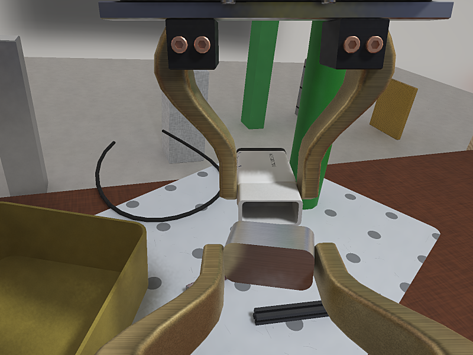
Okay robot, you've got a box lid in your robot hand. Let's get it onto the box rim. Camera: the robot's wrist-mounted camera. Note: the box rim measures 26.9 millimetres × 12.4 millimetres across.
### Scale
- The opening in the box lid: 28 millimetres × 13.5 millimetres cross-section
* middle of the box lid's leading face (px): [271, 242]
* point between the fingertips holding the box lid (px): [268, 257]

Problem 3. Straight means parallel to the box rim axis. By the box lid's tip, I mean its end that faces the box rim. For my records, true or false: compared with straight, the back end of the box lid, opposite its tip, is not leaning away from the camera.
True

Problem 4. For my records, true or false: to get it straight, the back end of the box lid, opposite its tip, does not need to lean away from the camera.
False

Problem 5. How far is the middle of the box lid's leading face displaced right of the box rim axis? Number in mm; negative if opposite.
-1.3
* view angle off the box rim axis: 31 degrees

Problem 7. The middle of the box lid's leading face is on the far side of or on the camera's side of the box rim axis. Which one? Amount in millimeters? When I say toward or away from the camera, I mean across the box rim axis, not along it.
far side, 5.4 mm

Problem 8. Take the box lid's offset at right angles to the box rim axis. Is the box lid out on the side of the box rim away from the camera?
Yes
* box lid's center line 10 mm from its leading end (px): [269, 257]
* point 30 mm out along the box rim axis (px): [278, 257]
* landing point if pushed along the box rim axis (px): [269, 224]
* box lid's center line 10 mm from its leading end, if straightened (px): [274, 258]
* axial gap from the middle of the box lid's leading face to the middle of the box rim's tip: 13.1 mm

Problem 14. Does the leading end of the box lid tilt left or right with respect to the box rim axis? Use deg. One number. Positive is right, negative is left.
11

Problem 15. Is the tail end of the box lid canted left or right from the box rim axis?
left
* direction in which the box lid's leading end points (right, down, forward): [0.19, -0.40, 0.90]
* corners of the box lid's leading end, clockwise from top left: [231, 219], [315, 226], [311, 264], [232, 256]
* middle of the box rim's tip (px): [270, 213]
